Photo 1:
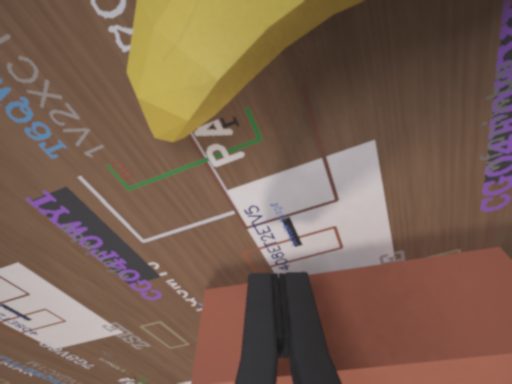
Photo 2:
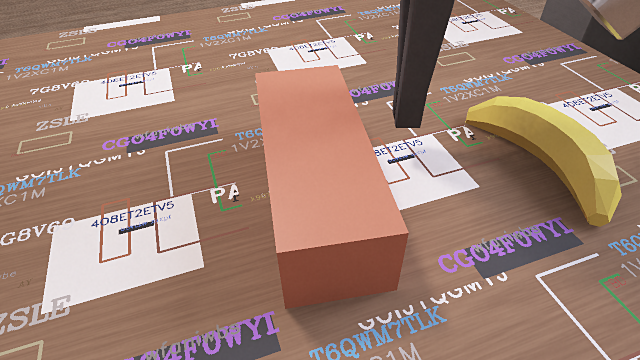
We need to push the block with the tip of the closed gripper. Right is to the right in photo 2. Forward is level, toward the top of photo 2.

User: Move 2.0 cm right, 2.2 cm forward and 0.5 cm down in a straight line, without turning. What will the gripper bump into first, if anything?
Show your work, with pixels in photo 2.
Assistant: Path of the gripper's tip: (405, 118) to (429, 104)
Height above the table: 2.8 cm to 2.3 cm
Nothing is in the way.
Answer: Nothing
